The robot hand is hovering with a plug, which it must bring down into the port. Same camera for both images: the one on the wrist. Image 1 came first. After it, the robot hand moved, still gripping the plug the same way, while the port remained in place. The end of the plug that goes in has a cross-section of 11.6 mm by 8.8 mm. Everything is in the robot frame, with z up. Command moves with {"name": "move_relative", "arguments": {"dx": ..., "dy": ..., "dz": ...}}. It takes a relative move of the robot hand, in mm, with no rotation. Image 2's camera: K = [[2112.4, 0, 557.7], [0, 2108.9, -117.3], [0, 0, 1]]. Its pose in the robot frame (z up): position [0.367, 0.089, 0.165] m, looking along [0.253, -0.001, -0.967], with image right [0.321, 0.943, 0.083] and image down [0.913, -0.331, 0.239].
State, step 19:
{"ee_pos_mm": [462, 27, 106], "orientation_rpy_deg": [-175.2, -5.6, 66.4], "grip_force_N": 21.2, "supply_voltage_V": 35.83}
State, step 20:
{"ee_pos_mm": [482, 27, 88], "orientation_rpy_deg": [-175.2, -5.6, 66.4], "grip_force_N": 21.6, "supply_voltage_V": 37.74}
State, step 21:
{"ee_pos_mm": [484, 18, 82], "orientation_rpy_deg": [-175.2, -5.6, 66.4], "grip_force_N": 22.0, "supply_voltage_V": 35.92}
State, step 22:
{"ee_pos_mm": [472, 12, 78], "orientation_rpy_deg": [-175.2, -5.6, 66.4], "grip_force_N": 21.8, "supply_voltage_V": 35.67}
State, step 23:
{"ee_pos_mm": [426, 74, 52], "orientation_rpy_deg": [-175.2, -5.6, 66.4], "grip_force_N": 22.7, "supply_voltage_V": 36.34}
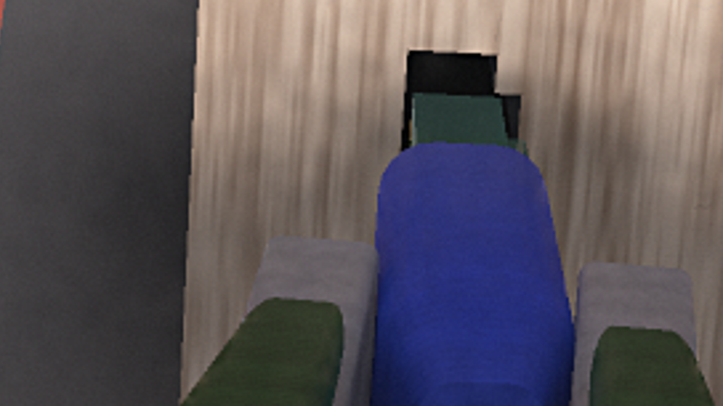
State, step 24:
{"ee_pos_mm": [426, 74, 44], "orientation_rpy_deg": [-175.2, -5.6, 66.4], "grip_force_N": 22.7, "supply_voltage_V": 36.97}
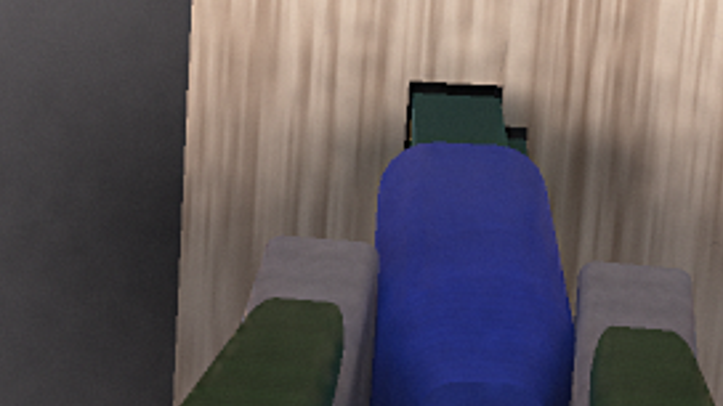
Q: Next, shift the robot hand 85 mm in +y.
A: {"name": "move_relative", "arguments": {"dx": 0, "dy": 85, "dz": 0}}
